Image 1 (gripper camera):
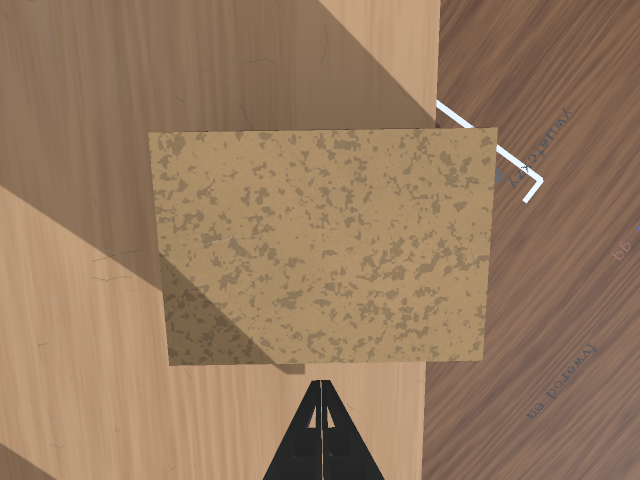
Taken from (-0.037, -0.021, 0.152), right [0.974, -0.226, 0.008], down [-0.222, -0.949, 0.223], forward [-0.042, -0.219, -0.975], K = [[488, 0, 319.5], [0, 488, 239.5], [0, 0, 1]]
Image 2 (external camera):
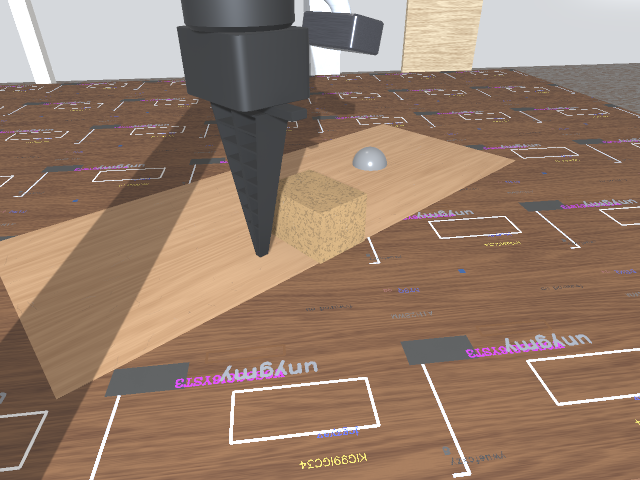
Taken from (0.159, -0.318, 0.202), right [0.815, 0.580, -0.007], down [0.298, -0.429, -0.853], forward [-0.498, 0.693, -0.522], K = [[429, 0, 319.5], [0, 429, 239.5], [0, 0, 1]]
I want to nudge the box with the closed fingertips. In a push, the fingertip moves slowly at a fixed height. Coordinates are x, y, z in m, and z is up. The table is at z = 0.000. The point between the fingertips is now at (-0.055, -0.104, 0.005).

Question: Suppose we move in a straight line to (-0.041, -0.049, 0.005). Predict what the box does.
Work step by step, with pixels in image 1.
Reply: The push goes from (321, 391) to (325, 222).
In image 1, it goes mostly up.
The center of mass is at (323, 231). Projected to the push's height, it's at (322, 219).
The push's line passes through the center of mass.
Pushing up, through the center of mass, slides it with almost no turn.
Answer: It slides along with almost no turn.

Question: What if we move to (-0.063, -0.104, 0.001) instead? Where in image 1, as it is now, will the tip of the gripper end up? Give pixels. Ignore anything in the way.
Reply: (296, 390)

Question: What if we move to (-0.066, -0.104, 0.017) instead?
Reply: (286, 419)
